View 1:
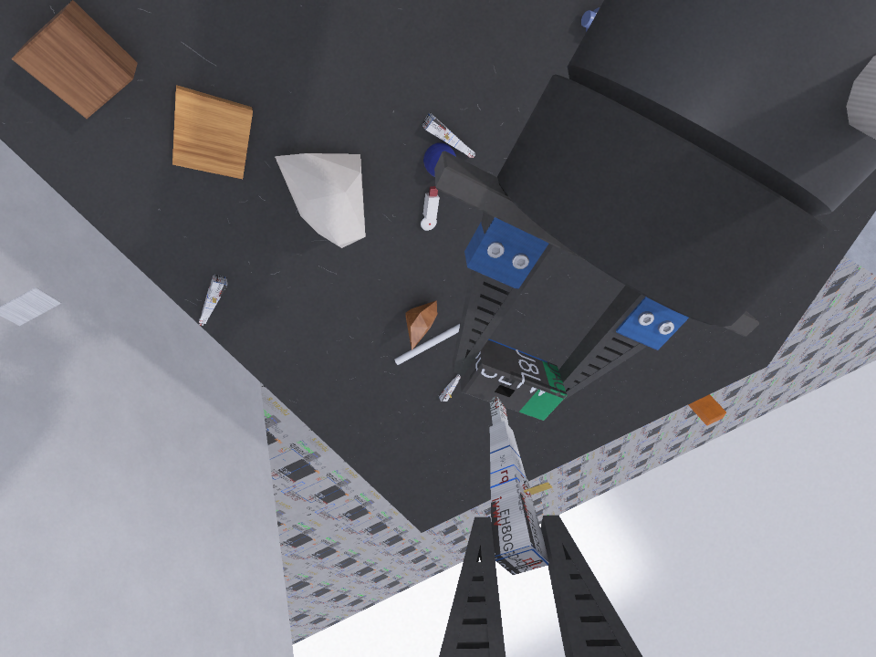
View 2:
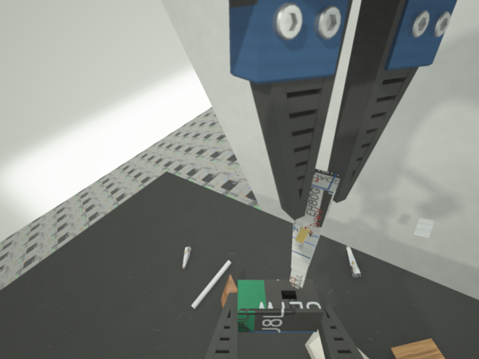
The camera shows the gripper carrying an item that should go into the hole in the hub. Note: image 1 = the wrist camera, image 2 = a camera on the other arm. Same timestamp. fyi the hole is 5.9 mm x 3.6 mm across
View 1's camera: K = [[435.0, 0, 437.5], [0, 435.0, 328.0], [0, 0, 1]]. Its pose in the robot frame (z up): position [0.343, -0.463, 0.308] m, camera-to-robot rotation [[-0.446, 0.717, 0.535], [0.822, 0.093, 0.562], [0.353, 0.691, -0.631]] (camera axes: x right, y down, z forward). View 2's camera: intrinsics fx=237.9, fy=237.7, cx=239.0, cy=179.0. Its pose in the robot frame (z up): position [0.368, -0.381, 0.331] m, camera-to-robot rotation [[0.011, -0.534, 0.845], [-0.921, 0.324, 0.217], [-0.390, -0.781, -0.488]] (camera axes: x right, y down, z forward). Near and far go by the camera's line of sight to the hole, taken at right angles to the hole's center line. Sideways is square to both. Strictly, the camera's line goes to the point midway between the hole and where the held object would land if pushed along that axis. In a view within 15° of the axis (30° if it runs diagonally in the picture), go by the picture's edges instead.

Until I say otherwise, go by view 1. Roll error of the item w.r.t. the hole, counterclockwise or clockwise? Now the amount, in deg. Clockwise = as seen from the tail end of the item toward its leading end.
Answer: 31° clockwise
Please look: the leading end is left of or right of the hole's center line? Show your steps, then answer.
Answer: Leading end at [496, 398], hole at [504, 391]
Gap along the axis ≈ 3.4 mm
Pushed straight in, it lands at [495, 391]
Its miss has a component of 9.2 px left
Scale that way ≈ 3.08 px/mm
Offset = 9.2 / 3.08 = 3.0 mm
So: left
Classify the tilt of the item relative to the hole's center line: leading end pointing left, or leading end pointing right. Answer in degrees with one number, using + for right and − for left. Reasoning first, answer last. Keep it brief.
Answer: Leading end at [496, 398]
50 mm back along its center line: [521, 557]
If it were straight, that would be at [521, 557]
The difference has a component of 0.0 px left
At about 4.39 px/mm, that's 0.0 / 4.39 = 0.0 mm
Its tail end leans asin(0.0 / 50) = 0° that way
So: 0
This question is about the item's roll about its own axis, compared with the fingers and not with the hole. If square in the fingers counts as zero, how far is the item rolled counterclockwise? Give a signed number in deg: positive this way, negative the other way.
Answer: 31
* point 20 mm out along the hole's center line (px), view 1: [513, 440]
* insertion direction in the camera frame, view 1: [0.00, -0.60, 0.80]
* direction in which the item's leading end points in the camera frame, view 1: [0.00, -0.60, 0.80]
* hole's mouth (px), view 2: [288, 294]
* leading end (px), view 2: [296, 286]
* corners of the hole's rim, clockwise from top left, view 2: [280, 290], [295, 290], [297, 299], [282, 299]
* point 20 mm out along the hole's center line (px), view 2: [295, 261]
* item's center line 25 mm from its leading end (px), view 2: [305, 242]
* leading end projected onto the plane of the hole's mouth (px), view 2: [295, 291]
